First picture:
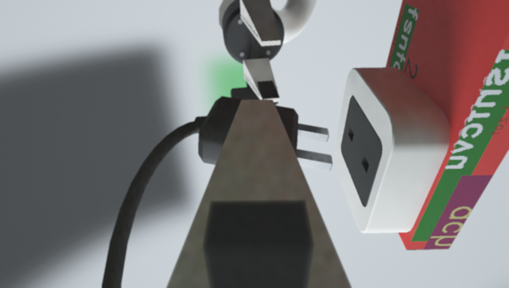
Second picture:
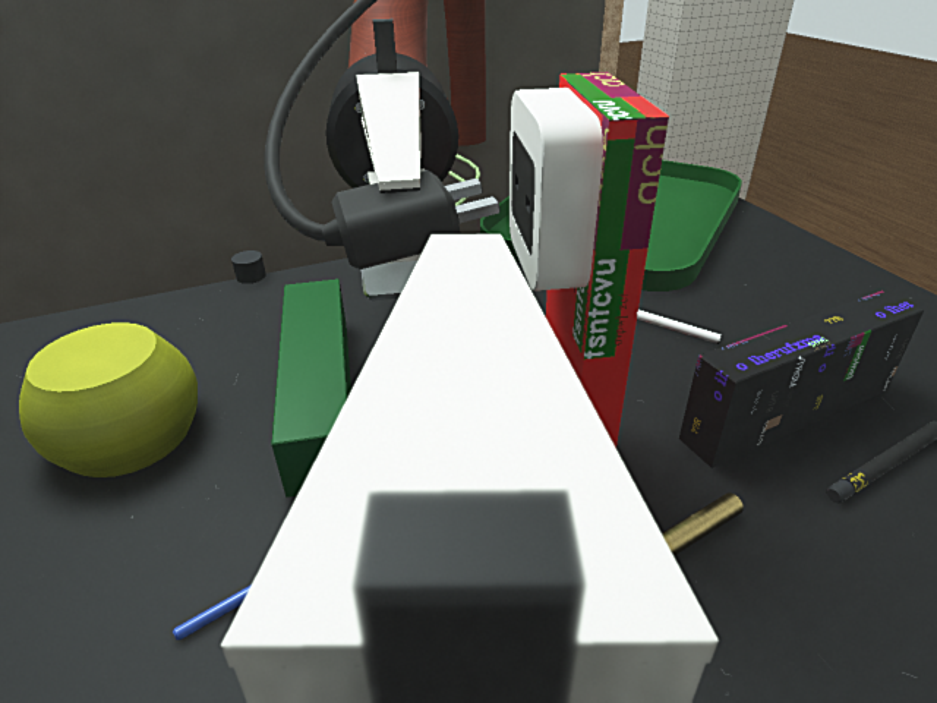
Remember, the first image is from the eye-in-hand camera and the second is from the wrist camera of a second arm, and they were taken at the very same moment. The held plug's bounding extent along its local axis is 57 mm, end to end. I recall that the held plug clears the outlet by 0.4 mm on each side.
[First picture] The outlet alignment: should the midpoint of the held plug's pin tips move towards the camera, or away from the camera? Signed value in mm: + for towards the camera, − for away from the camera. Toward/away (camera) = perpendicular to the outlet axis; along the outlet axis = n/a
0.1
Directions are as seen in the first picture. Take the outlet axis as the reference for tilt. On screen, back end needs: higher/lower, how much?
Lower, 11°
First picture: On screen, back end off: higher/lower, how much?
Higher, 11°
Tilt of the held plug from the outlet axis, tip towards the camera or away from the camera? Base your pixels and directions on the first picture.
Towards
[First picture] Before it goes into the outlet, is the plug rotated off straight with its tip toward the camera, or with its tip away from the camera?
It's rotated with its tip toward the camera.
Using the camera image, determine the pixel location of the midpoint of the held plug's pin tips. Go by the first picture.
[329, 148]
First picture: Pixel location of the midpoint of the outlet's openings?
[357, 148]
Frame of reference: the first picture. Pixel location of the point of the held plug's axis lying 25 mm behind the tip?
[275, 138]
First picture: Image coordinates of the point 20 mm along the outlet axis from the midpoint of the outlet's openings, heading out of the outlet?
[313, 148]
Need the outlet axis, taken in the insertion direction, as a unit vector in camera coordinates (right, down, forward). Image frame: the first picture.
[1.00, -0.02, 0.01]
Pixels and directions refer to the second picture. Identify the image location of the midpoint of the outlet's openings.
[522, 192]
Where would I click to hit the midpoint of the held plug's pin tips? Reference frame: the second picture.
[488, 194]
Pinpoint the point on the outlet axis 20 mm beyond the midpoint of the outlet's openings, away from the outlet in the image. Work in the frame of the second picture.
[469, 195]
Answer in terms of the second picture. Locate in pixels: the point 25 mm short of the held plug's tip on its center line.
[424, 211]
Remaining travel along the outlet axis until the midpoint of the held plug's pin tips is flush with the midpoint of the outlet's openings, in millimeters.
12.8 mm
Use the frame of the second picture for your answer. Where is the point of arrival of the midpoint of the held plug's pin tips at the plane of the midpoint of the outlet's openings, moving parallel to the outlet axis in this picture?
[522, 192]
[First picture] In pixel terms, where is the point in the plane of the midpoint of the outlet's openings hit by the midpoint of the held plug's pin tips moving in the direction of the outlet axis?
[357, 147]
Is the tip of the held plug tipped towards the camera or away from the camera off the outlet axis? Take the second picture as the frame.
Away
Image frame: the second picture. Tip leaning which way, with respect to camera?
Away from the camera.
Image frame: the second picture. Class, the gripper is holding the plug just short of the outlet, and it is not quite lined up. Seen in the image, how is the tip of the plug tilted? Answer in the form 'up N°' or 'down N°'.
up 10°
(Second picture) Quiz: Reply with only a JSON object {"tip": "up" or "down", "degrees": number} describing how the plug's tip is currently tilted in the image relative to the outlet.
{"tip": "up", "degrees": 10}
